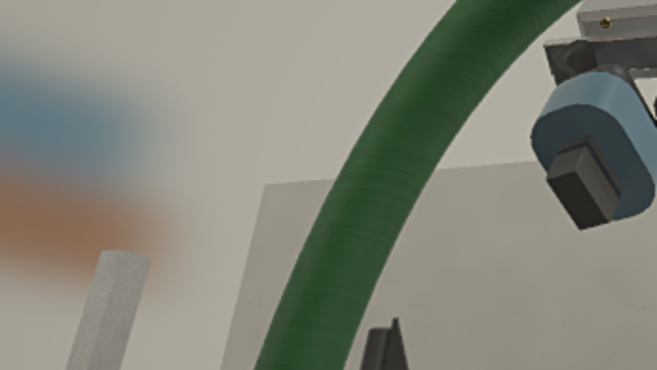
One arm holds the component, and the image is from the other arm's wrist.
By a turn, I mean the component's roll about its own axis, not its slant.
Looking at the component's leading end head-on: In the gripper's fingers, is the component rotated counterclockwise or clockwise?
Counterclockwise
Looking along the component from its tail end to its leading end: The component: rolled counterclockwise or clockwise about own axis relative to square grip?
Clockwise
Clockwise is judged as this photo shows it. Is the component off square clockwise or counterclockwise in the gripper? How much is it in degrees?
18° counterclockwise
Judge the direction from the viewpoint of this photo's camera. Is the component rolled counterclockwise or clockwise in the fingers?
Counterclockwise
